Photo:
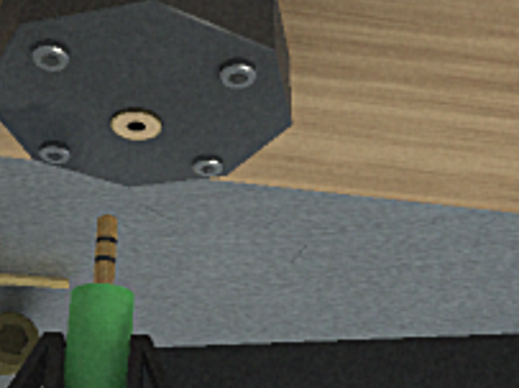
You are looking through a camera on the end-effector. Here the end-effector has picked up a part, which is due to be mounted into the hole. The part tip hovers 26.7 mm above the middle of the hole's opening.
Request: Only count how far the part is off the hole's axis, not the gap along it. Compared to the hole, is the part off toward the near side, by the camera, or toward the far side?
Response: Toward the near side, 12 mm.
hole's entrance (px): [136, 126]
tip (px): [108, 217]
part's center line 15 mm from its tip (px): [102, 300]
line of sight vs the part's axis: 64 degrees
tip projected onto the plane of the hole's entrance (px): [117, 87]
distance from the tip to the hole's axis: 13 mm
